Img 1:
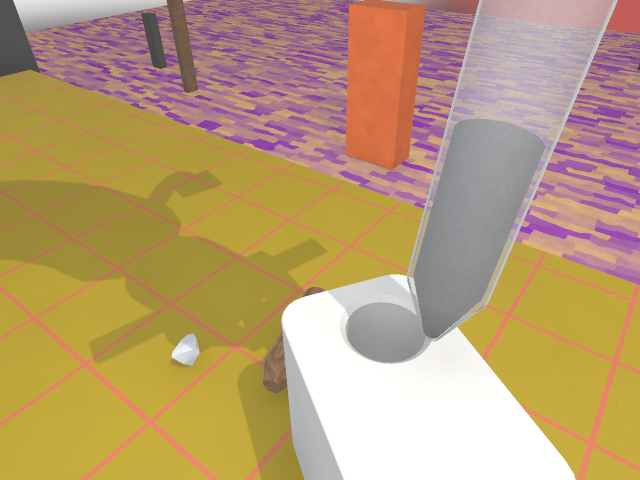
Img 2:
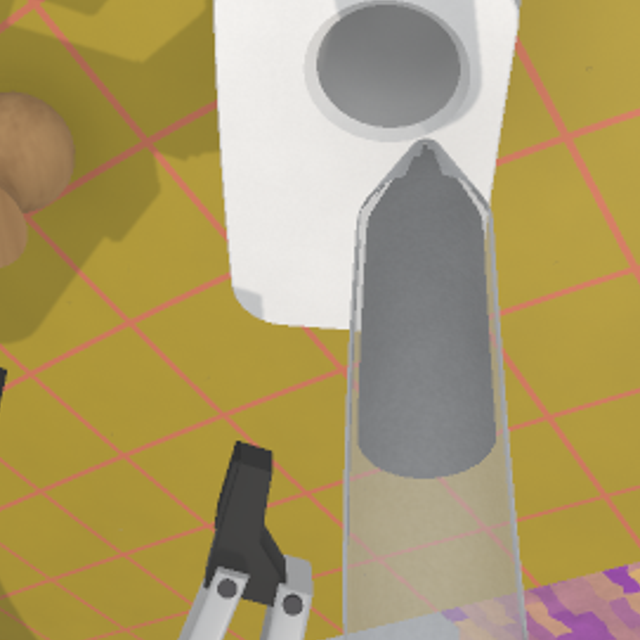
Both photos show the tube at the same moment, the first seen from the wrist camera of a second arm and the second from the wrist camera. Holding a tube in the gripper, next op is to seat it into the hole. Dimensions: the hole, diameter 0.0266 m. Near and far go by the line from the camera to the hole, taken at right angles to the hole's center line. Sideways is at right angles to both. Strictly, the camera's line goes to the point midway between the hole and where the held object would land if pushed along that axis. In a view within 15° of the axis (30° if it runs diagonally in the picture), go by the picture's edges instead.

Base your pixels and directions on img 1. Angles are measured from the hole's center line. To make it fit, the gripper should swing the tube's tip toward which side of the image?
Right
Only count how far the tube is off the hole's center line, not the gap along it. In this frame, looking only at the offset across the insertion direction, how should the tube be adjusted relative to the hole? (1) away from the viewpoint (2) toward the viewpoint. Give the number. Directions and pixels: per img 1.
1
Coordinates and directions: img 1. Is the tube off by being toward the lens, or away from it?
Toward the lens, 5.1 mm.
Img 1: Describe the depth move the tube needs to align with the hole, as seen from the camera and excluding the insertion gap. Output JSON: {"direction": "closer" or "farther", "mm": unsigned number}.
{"direction": "farther", "mm": 5.1}
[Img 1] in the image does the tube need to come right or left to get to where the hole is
left
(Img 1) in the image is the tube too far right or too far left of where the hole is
too far right
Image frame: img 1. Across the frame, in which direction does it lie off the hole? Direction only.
right
